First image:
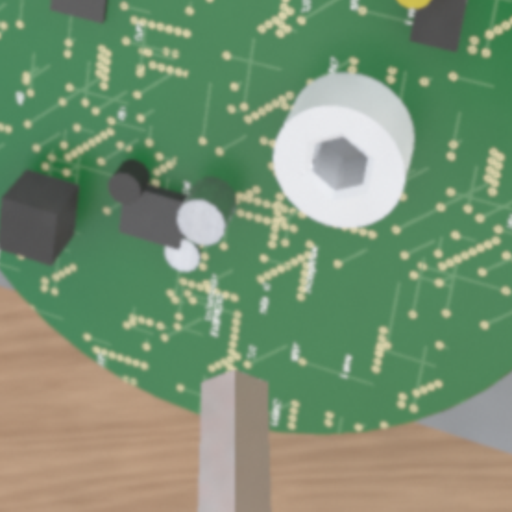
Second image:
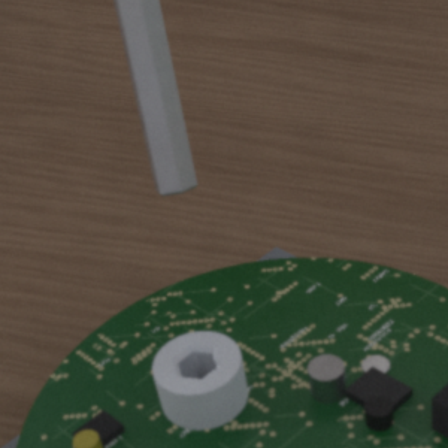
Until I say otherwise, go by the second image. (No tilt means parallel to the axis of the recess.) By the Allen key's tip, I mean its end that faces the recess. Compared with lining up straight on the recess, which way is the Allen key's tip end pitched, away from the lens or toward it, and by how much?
Toward the lens, 22°
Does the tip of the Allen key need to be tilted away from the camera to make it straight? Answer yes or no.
yes
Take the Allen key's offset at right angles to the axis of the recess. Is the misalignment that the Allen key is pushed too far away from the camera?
No
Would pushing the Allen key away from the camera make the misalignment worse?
No
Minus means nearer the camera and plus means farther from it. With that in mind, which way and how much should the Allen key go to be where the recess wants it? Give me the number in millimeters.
+0.6 mm
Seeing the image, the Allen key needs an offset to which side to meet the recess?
The left
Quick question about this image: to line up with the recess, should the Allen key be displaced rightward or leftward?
It should be displaced leftward.
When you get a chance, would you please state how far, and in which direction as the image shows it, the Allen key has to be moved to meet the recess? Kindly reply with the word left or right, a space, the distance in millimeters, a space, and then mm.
left 3.7 mm
